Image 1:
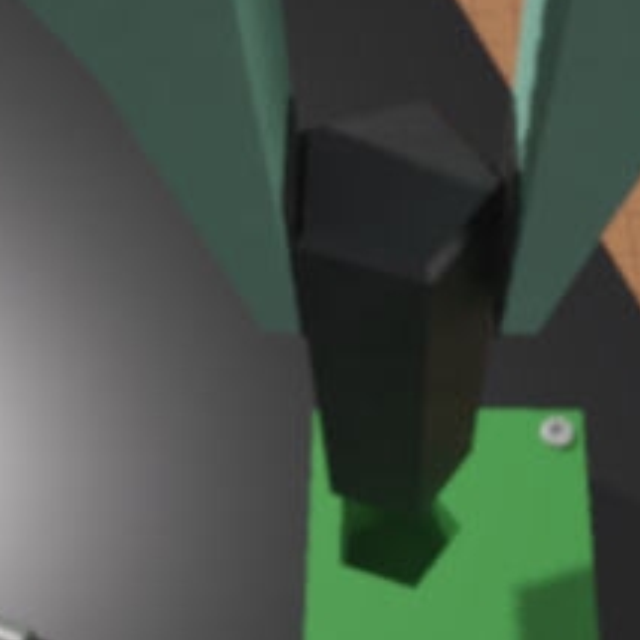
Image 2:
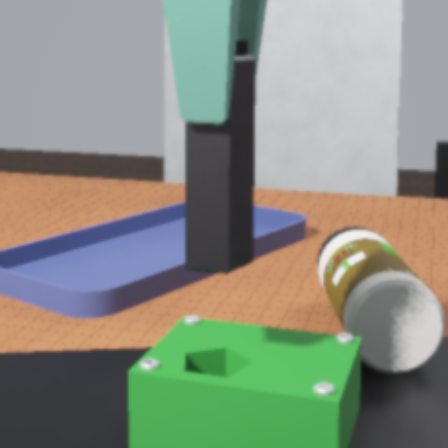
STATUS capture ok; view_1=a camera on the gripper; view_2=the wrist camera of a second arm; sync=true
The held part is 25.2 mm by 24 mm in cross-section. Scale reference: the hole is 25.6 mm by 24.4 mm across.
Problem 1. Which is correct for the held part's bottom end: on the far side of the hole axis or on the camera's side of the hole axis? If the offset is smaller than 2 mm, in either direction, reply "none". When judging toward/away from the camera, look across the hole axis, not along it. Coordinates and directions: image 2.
none

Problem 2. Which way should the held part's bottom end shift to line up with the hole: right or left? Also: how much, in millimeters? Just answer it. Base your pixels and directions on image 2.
0.0 mm
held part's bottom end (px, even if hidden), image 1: (394, 454)
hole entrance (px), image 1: (394, 527)
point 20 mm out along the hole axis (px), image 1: (394, 489)
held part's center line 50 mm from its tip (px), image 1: (393, 295)
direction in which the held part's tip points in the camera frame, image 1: [0.01, 0.43, 0.90]
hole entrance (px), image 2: (215, 362)
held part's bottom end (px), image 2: (216, 264)
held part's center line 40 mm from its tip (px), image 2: (216, 152)
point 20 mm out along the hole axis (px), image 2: (215, 308)
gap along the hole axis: 35.9 mm
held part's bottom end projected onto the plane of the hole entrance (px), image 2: (215, 361)
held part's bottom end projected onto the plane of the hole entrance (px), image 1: (394, 527)
